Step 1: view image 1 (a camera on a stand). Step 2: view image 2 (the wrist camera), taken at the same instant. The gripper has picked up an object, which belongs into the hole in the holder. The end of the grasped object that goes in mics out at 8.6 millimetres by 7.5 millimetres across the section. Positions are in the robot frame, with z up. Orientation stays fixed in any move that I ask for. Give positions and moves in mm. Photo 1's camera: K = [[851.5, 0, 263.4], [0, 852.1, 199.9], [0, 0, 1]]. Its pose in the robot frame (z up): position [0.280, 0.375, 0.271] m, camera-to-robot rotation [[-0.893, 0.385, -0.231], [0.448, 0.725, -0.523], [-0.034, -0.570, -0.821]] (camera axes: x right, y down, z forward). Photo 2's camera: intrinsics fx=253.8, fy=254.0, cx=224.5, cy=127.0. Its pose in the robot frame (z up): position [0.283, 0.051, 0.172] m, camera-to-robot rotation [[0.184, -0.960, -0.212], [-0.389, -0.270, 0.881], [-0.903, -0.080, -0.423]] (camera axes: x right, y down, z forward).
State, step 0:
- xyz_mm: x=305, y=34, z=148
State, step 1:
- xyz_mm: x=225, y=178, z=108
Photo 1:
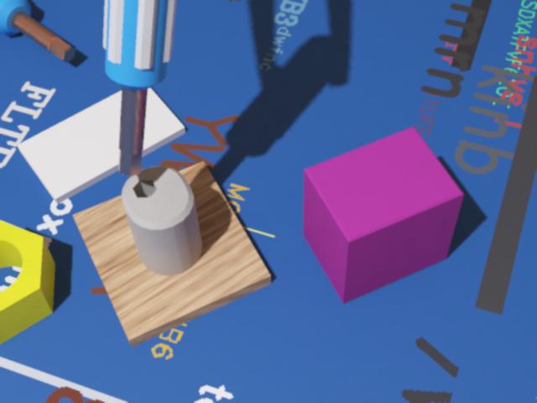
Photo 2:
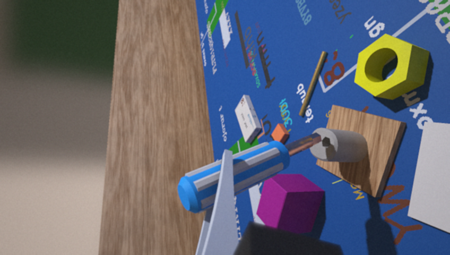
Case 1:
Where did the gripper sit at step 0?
x=305, y=34, z=148
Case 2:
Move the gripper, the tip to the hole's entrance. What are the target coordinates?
x=222, y=179, z=97
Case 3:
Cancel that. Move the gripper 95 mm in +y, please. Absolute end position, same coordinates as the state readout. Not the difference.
x=225, y=273, z=108
